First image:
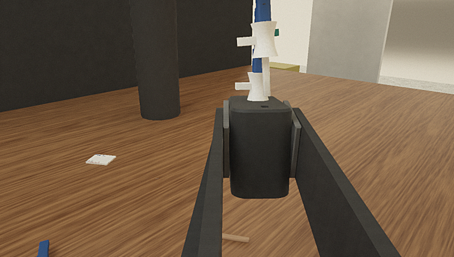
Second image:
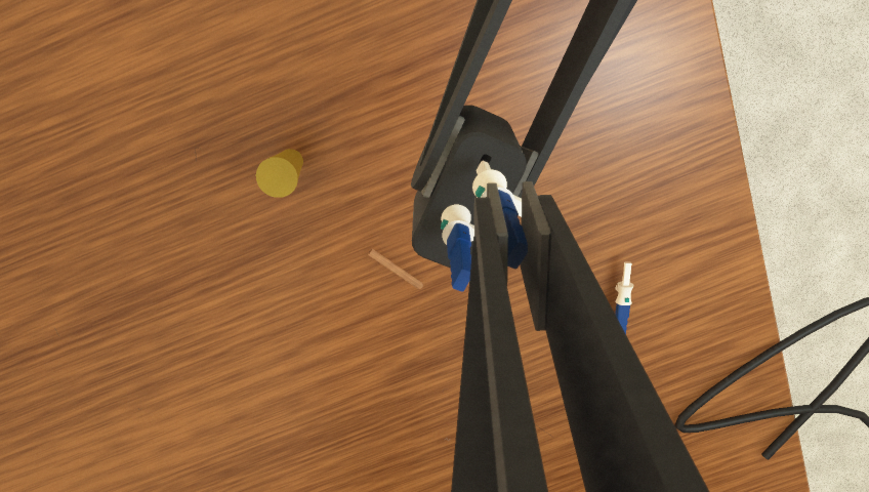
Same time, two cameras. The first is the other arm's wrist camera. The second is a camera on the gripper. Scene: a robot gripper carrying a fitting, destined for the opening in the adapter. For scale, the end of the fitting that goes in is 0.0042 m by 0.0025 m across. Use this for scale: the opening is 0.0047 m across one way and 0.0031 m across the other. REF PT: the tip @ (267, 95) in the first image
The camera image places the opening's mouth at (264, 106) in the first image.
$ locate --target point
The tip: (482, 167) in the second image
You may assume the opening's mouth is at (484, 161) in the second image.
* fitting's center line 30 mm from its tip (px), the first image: (263, 16)
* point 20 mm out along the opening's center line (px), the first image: (265, 54)
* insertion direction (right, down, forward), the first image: [0.01, 0.98, 0.22]
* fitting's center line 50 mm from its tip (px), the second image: (512, 244)
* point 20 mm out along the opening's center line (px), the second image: (490, 184)
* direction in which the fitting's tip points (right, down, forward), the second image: [-0.07, -0.49, 0.87]
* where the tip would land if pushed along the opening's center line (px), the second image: (481, 162)
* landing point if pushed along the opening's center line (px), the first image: (266, 106)
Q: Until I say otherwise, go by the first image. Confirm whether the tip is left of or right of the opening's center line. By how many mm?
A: right, 0.8 mm
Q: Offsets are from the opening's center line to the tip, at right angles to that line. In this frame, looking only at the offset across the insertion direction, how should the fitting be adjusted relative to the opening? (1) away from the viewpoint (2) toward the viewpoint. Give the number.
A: 2
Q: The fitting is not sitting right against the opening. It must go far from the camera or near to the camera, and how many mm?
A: Near to the camera, by 0.9 mm.
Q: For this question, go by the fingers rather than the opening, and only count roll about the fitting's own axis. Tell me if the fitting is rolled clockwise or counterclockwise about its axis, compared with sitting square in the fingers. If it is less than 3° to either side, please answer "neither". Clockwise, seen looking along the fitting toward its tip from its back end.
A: clockwise
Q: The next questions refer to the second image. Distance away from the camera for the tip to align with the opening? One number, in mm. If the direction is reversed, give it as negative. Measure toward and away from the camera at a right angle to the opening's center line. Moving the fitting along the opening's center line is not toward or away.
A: 0.0
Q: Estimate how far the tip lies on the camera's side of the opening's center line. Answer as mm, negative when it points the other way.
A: 0.0
